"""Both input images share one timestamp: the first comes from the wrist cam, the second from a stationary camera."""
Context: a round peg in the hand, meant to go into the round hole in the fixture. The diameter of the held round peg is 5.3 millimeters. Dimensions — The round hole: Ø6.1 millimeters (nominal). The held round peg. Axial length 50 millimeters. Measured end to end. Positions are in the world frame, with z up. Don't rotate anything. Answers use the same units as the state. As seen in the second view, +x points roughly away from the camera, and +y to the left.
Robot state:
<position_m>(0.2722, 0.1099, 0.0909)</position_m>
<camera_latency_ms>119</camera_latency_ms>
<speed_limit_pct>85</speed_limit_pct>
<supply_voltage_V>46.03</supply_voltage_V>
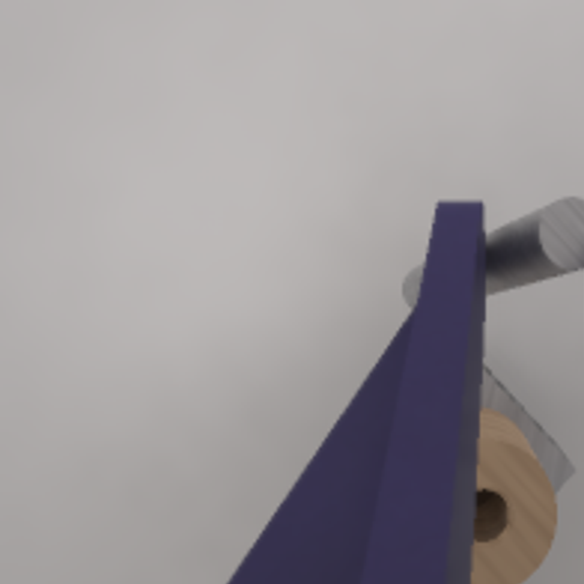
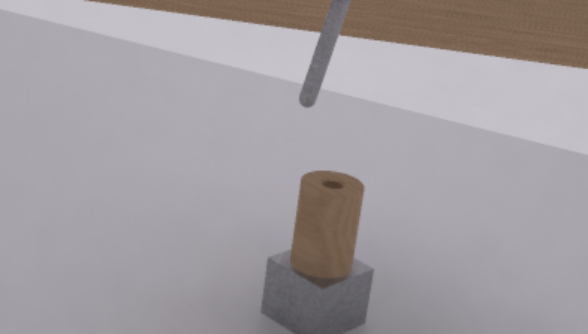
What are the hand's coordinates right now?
(0.2722, 0.1099, 0.0909)
